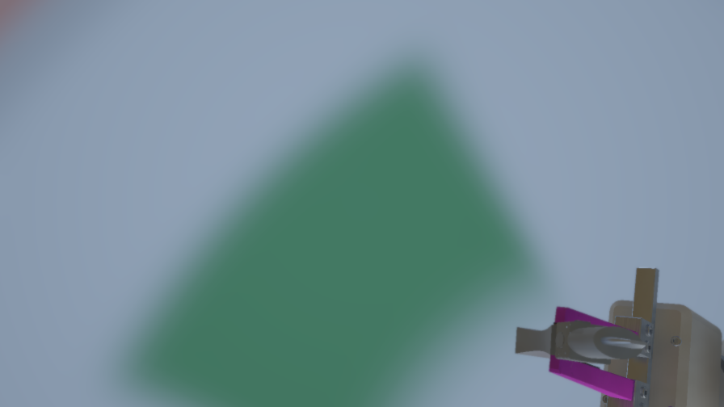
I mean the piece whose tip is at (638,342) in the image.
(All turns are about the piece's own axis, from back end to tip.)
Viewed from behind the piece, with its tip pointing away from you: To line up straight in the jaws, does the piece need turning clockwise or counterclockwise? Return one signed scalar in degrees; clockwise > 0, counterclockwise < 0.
-4
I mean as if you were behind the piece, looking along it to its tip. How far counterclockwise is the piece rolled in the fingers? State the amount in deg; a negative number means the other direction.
-4
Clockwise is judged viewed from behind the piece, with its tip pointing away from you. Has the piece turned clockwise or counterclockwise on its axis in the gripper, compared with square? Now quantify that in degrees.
clockwise, 4°
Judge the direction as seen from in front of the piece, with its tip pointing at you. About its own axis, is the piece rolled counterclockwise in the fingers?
yes
